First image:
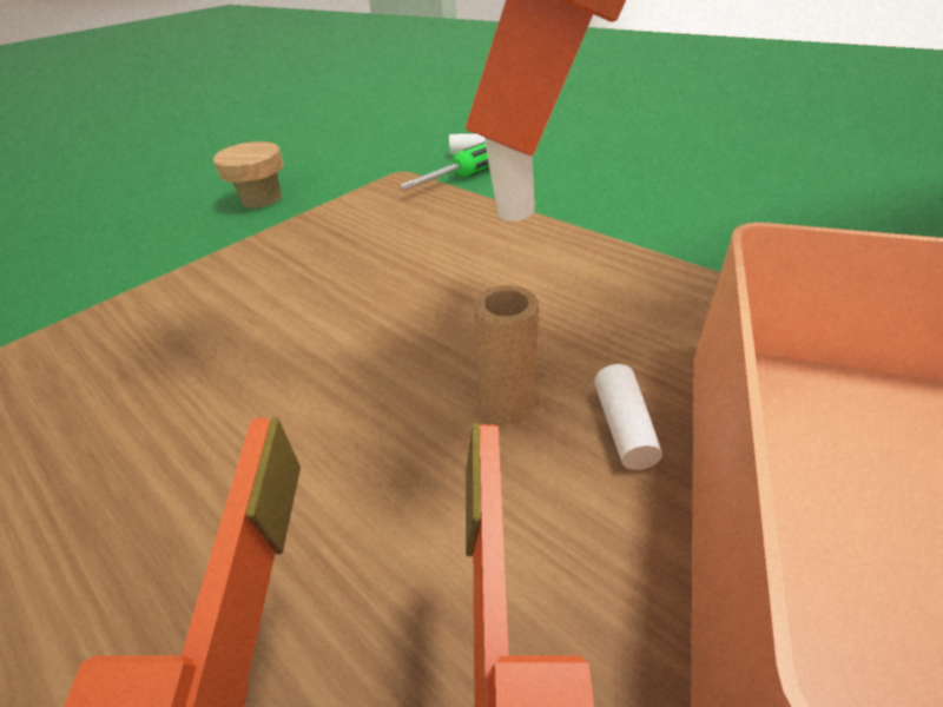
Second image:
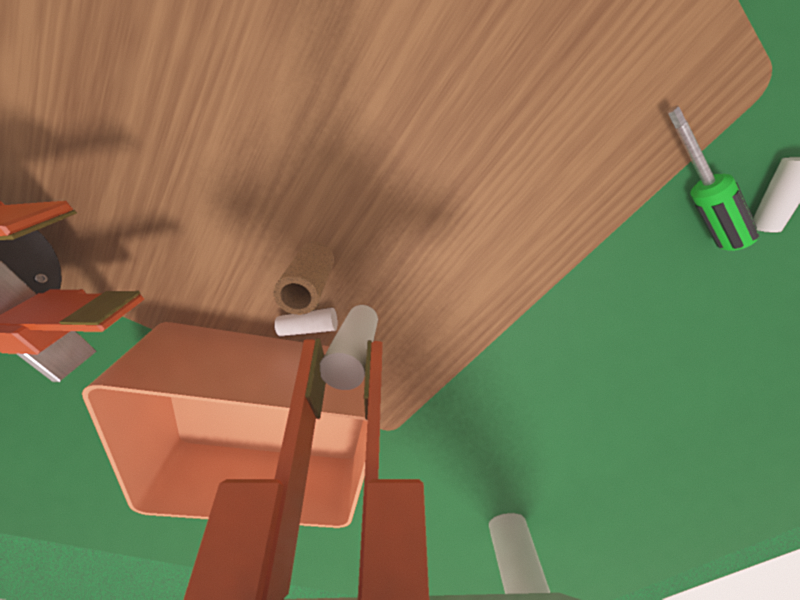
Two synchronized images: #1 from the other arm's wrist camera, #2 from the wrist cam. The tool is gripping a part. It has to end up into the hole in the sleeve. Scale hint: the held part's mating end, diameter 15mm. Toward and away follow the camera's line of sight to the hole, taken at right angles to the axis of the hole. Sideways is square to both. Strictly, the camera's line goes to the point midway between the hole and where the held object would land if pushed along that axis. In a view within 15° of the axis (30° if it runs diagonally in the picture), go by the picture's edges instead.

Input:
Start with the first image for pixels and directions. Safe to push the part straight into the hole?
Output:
No. Tilt the part's rear end 6 degrees to the right and 6 degrees away from the viewer, pivoting on its tip. Shift the part 3.8 mm to the left and 34.8 mm toward the viewer. Then push it straight in.

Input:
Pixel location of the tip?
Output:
[516, 210]

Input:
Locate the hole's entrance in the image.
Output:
[506, 302]

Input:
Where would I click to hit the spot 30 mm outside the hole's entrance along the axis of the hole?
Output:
[505, 223]

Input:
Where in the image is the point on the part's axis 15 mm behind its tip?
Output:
[512, 173]

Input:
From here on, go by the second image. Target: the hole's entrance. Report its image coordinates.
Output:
[295, 296]

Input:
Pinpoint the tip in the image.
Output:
[363, 318]

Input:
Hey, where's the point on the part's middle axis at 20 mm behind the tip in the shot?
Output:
[353, 341]

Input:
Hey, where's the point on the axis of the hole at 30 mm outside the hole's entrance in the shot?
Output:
[277, 332]

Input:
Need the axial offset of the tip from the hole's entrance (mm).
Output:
17.2 mm

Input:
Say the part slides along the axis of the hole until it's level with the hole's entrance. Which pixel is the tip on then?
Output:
[365, 299]

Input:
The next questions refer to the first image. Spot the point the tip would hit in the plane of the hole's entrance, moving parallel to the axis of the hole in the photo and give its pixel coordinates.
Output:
[516, 251]
